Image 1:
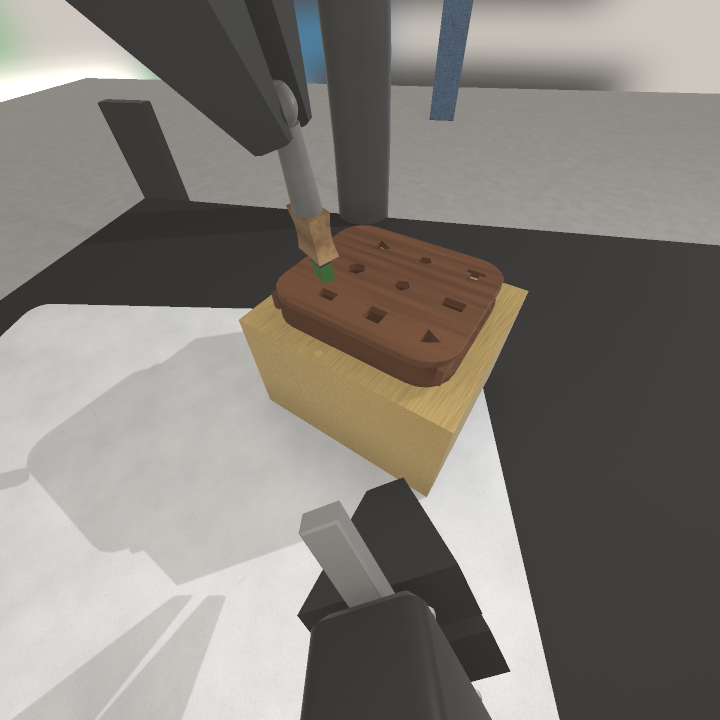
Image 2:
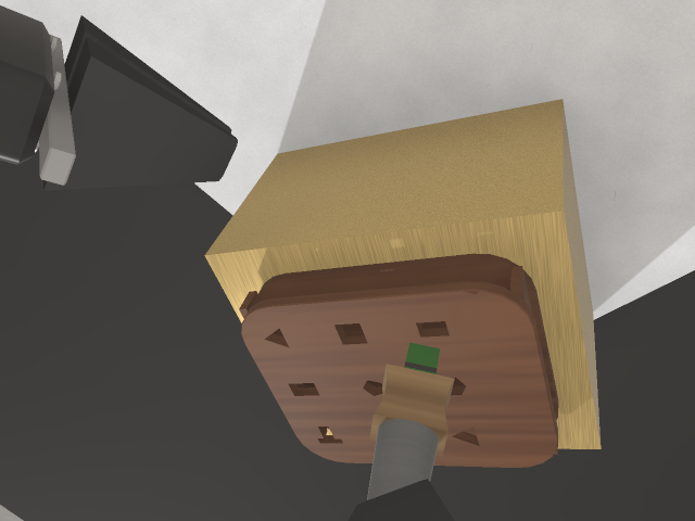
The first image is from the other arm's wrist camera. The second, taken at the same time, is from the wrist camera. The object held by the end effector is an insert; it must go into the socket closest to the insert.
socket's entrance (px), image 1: [327, 294]
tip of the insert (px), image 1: [324, 277]
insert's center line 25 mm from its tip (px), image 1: [311, 226]
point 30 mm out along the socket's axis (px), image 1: [320, 236]
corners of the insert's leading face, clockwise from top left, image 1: [315, 275], [325, 270], [334, 278], [324, 284]
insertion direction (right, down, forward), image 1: [0.02, 0.65, 0.76]
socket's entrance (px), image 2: [432, 329]
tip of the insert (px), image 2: [423, 352]
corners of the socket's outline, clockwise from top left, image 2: [415, 323], [445, 321], [449, 335], [420, 337]
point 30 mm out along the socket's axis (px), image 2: [415, 406]
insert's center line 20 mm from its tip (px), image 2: [414, 400]
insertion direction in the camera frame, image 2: [0.26, -0.61, 0.75]
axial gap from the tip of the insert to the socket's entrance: 10.9 mm
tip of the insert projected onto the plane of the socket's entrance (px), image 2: [429, 326]
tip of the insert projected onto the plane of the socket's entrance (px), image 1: [327, 296]
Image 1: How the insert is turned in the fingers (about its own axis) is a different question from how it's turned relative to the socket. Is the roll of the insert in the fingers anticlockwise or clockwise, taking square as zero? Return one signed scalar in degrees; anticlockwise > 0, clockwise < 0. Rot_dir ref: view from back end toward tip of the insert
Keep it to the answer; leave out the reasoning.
-32
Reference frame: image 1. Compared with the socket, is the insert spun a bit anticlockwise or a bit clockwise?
clockwise
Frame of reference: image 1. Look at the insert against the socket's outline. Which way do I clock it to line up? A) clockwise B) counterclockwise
B
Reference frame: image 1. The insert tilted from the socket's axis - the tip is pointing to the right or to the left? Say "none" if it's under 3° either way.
right
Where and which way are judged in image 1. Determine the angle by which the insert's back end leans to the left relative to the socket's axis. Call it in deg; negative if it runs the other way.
7
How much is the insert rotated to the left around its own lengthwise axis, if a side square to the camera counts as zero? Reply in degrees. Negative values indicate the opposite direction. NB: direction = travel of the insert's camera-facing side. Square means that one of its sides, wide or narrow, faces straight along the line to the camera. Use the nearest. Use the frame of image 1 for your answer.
-22
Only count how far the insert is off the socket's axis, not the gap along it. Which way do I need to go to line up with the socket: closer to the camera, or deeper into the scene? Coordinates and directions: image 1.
Deeper into the scene.
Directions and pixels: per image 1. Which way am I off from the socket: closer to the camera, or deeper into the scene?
Closer to the camera.
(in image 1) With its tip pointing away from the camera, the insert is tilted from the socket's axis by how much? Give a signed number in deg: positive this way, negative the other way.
1
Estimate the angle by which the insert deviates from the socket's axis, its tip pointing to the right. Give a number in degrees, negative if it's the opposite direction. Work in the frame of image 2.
-2
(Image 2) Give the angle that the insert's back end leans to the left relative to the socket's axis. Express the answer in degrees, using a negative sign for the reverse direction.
-2
